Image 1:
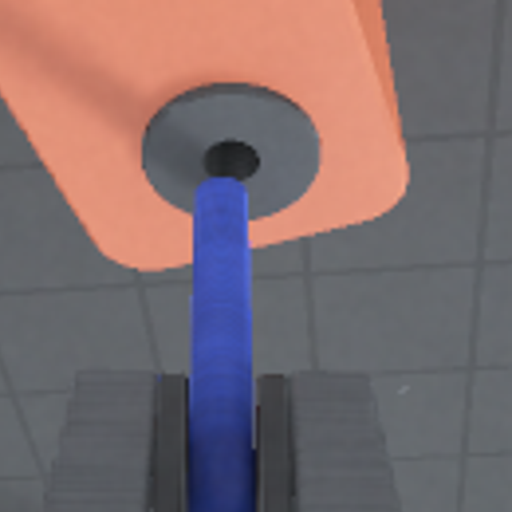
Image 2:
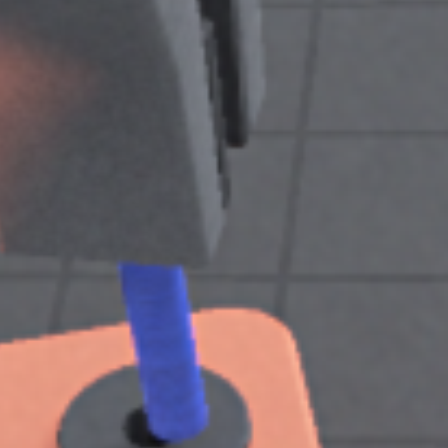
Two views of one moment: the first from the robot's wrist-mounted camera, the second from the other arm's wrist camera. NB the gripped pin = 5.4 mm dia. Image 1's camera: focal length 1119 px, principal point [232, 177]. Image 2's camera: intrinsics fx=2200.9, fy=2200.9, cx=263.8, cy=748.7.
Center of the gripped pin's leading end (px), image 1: [221, 194]
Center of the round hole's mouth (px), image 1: [231, 161]
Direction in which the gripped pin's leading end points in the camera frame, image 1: [-0.01, -0.66, 0.75]
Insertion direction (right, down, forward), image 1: [0.00, -0.68, 0.73]
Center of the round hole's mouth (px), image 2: [153, 425]
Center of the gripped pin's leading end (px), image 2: [178, 422]
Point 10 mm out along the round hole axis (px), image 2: [140, 346]
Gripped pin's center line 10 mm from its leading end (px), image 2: [163, 340]
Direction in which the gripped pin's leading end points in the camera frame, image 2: [0.10, 0.60, 0.80]
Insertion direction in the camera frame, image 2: [0.08, 0.59, 0.81]
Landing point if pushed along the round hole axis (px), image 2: [180, 436]
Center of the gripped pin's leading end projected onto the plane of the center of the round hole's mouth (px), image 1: [221, 182]
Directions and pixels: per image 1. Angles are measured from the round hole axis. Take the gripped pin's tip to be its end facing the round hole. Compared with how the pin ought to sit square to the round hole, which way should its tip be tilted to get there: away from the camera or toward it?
Toward it
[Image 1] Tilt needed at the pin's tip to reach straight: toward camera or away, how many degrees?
Toward, 2°
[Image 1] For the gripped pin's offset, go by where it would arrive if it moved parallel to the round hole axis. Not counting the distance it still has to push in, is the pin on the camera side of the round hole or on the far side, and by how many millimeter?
On the far side, 2.8 mm.
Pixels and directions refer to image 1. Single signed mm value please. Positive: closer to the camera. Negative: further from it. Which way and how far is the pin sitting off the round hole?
-2.8
